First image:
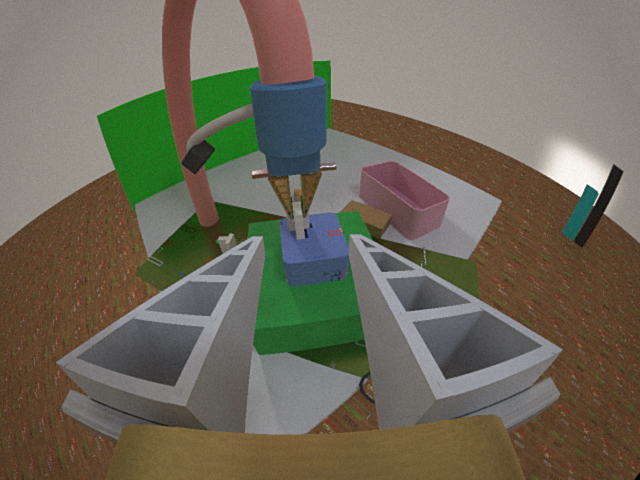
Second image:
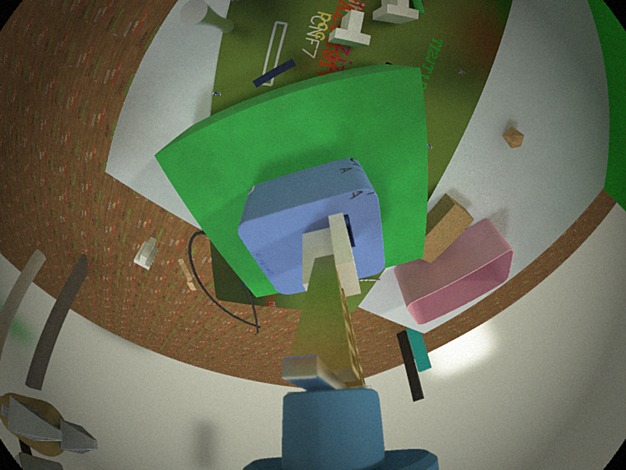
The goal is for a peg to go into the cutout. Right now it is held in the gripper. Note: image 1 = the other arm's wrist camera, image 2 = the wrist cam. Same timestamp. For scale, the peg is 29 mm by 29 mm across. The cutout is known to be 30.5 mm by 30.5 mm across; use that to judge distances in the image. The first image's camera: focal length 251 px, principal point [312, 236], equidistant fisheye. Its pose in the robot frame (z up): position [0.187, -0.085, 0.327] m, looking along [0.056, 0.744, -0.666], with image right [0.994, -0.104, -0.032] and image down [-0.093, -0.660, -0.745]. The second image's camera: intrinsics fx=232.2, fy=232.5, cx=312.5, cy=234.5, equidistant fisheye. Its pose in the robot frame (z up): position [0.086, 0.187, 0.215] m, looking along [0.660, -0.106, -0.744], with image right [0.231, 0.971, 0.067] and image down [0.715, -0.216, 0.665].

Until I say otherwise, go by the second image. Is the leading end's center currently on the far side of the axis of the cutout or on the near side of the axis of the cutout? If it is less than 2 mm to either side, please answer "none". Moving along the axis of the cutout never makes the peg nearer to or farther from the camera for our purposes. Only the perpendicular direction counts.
near side

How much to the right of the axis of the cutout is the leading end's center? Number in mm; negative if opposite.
-2.7

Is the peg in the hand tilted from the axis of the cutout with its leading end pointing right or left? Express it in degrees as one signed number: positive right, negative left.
+1

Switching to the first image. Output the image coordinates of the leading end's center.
[299, 232]

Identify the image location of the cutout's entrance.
[302, 231]

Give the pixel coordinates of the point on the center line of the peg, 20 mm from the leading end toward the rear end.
[298, 220]

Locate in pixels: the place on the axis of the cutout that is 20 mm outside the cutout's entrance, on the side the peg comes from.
[301, 219]

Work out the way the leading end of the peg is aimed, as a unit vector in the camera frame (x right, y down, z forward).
[0.06, 0.73, 0.69]

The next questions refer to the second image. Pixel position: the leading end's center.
[325, 234]

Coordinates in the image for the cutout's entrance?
[330, 237]

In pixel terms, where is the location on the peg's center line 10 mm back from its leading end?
[326, 245]

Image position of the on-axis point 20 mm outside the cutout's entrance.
[333, 259]

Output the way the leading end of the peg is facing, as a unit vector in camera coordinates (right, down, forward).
[-0.04, -0.65, 0.76]

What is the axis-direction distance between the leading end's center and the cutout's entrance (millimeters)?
0.6

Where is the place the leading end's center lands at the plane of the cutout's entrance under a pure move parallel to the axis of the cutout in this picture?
[325, 234]

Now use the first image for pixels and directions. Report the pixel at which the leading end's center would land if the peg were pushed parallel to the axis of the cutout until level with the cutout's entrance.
[299, 232]

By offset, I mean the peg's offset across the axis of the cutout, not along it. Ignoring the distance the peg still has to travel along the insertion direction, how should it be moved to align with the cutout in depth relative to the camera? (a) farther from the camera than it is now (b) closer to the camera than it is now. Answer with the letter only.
a

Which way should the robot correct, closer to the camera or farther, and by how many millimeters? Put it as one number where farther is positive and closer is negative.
+2.5 mm
